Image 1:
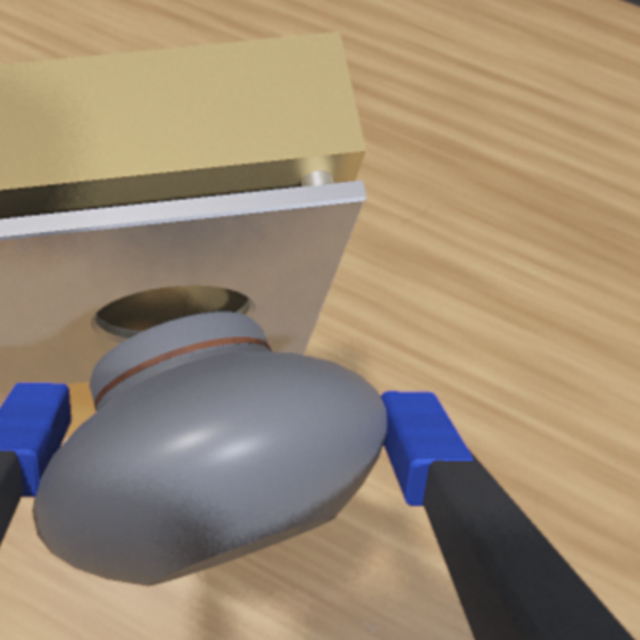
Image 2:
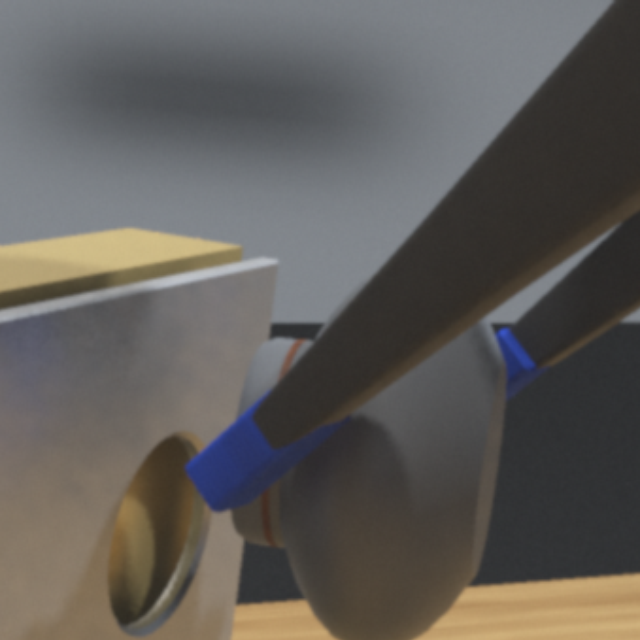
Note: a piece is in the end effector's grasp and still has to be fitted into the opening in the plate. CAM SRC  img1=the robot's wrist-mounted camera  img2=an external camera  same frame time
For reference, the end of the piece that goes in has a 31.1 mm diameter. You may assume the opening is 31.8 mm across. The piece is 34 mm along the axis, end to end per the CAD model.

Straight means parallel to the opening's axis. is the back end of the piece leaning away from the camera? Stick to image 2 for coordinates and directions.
yes
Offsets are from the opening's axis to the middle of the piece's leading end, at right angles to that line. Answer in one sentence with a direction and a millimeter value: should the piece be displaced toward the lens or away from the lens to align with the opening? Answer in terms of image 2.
It should be displaced 6 mm away from the lens.
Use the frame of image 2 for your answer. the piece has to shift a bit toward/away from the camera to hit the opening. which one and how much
away, 6 mm
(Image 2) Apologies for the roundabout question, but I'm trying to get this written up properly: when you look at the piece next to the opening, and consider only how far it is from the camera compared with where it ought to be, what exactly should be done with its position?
Move it farther from the camera
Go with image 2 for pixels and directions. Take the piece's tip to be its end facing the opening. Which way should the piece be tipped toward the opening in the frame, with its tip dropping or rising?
rising
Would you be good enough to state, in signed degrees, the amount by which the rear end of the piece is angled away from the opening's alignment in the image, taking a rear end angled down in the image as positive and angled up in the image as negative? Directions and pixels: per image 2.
-6°
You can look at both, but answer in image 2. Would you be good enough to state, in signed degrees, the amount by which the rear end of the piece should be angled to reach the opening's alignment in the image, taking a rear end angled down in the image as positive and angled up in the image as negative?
+6°
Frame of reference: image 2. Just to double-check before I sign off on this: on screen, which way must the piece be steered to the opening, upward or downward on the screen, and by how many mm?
Downward, 18 mm
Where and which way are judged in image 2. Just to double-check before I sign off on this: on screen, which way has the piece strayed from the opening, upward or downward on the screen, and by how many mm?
Upward, 18 mm
